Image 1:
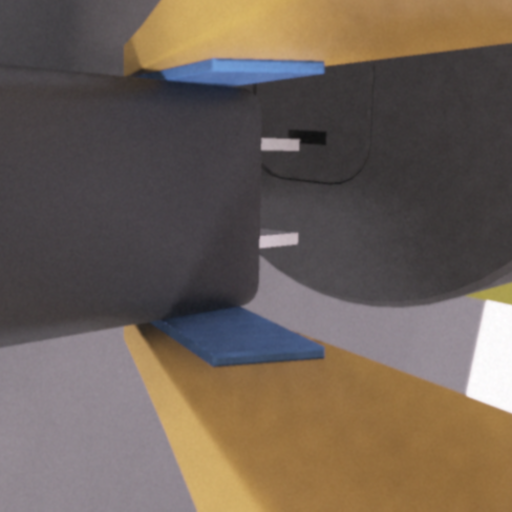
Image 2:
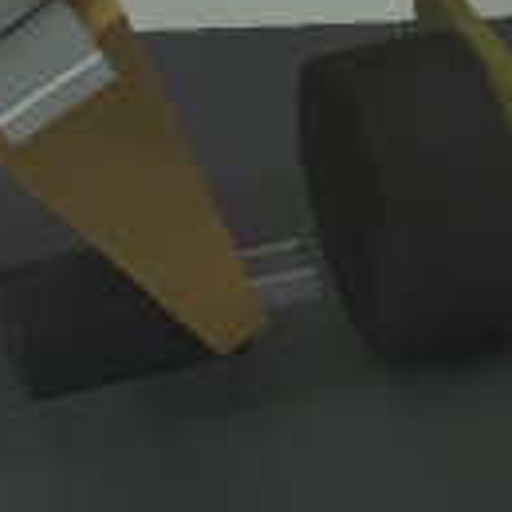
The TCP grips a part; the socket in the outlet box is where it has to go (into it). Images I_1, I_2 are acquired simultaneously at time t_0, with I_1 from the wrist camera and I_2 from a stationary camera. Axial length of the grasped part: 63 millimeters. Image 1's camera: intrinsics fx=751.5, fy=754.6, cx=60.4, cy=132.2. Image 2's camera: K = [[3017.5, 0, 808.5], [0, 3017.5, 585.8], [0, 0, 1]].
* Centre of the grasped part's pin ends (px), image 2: (310, 268)
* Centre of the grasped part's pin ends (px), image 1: (280, 190)
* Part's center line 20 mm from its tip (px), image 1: (182, 193)
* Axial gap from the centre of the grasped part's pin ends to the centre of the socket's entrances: 13.7 mm
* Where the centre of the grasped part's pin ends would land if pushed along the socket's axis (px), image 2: (372, 252)
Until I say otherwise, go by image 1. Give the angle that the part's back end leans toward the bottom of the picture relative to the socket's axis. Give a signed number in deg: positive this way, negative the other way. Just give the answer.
-2
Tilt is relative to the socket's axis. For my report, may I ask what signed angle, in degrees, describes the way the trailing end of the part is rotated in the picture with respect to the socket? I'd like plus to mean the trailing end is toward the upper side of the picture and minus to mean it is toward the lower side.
+2°
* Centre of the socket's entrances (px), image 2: (353, 244)
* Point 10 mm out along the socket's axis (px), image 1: (268, 94)
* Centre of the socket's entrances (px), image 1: (308, 96)
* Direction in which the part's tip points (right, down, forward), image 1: [0.79, 0.03, 0.61]
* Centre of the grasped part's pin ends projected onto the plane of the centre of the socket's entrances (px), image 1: (336, 186)
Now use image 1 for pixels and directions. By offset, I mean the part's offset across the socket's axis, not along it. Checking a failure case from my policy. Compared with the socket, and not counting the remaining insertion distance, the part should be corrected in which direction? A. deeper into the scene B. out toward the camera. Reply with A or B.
A
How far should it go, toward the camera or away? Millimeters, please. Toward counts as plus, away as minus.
-4.6 mm
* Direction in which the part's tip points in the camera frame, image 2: [0.91, -0.25, 0.33]
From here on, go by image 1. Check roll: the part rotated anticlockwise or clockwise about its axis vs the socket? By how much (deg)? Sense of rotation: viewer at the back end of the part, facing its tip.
3 degrees anticlockwise
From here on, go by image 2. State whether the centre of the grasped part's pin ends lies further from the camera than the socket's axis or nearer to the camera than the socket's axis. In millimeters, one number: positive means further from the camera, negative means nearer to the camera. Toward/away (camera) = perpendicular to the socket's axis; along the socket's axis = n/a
-14.3
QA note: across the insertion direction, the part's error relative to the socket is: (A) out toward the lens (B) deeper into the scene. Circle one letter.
A
